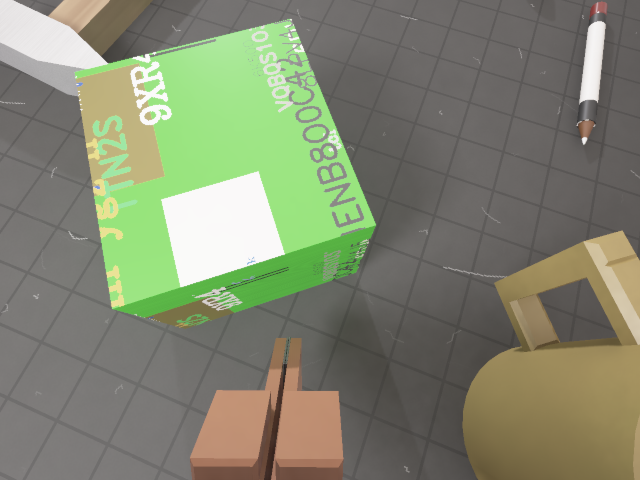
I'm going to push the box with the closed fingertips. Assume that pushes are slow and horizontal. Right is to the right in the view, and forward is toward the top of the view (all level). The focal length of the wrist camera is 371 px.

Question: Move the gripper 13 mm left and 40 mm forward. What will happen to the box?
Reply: It slides along with almost no turn.
